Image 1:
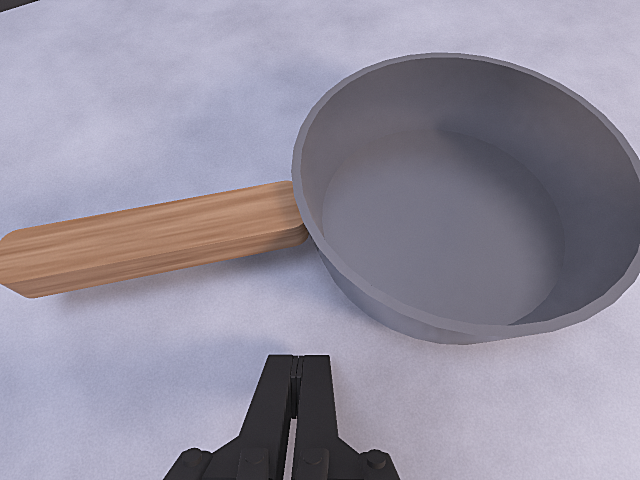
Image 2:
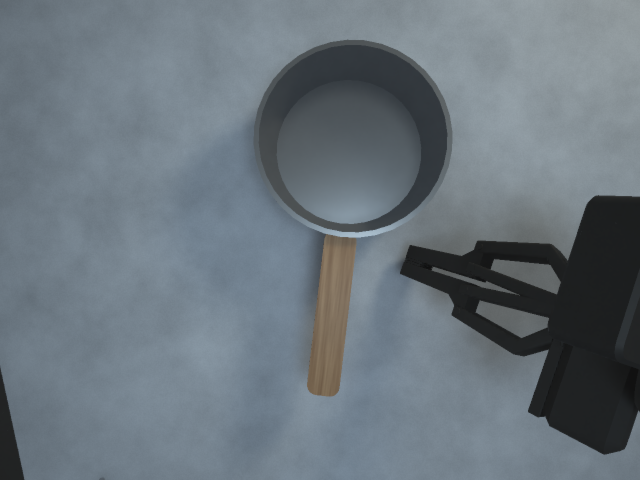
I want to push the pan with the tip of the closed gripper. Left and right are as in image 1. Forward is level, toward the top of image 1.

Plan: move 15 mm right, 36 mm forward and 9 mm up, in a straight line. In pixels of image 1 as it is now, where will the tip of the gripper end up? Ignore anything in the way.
(338, 277)

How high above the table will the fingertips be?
16 mm

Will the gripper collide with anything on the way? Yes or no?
Yes
